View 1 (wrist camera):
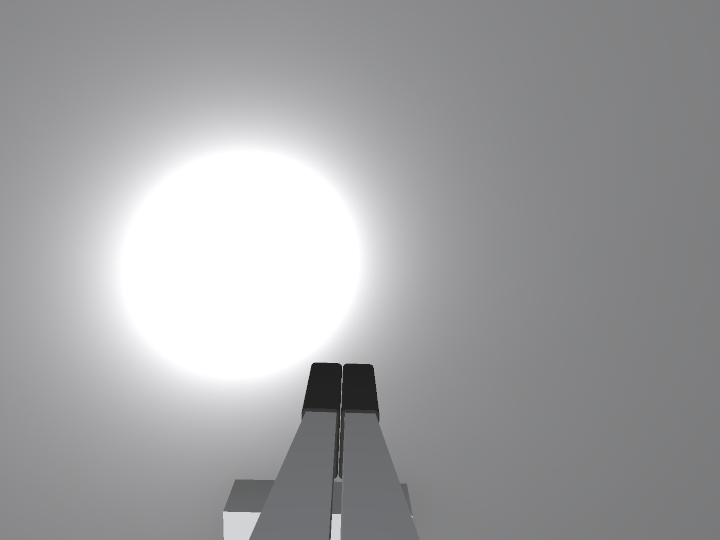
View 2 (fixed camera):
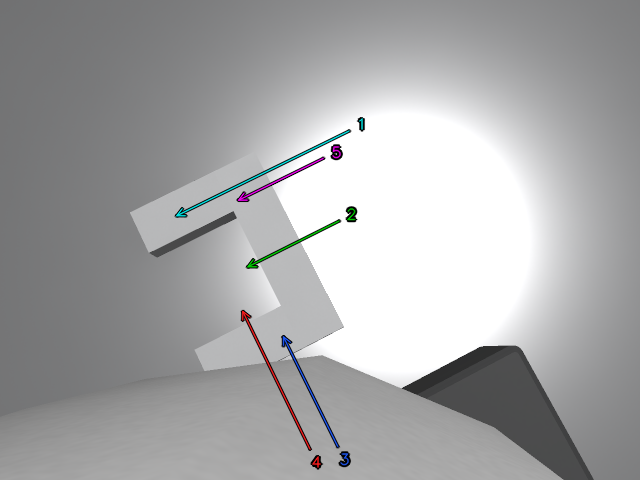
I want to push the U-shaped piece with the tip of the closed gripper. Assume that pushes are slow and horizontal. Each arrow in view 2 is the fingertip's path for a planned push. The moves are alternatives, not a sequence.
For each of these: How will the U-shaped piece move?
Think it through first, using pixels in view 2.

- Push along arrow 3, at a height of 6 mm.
Center of mass: [249, 264]
Path: [337, 446] to [283, 336]
The line of the push goes through the center of mass.
That leaves almost no lever to turn it.
Answer: It slides along with almost no turn.

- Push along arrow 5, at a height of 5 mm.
Center of mass: [249, 264]
Path: [323, 158] to [238, 200]
Looking along the push, its line passes 28 mm right of the center of mass.
Pushing on the right turns it counterclockwise.
Answer: It slides, and turns counterclockwise by about 20° (seen from above).

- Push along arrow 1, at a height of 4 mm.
Center of mass: [249, 264]
Path: [349, 130] to [176, 215]
Looking along the push, its line passes 34 mm right of the center of mass.
Pushing on the right turns it counterclockwise.
Answer: It slides, and turns counterclockwise by about 45° (seen from above).
